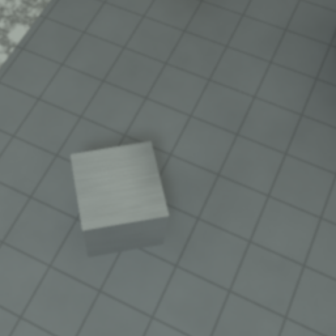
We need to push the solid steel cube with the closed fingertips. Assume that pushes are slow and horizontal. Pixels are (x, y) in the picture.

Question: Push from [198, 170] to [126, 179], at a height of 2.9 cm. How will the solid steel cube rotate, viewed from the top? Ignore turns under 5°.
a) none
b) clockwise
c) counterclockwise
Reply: c
